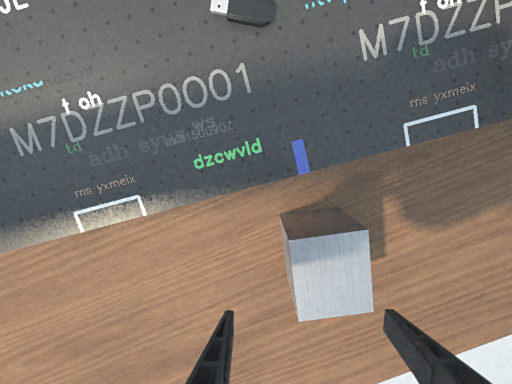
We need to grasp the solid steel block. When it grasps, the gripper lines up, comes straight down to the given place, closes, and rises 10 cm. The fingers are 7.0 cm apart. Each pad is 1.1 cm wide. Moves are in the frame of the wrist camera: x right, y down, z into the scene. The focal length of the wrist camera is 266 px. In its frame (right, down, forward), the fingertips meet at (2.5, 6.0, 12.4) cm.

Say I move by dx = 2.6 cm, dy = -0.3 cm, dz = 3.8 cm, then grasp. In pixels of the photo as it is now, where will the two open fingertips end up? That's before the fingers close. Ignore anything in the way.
(281, 286) and (395, 285)

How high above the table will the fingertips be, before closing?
6.5 cm

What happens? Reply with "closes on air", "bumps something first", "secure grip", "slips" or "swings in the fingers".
closes on air
